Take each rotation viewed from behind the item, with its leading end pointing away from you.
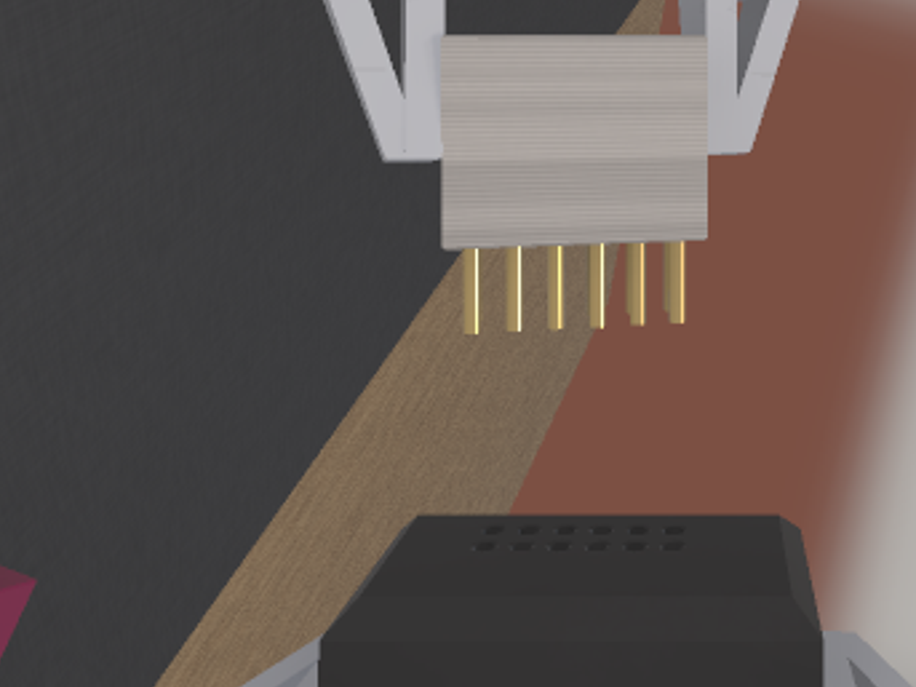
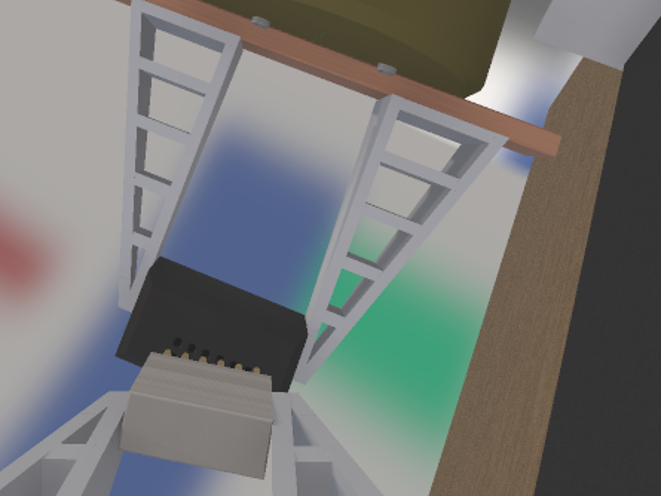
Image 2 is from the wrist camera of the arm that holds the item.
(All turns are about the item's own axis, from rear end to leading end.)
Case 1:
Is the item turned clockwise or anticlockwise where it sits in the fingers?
Clockwise
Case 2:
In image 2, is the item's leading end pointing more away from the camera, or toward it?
Away
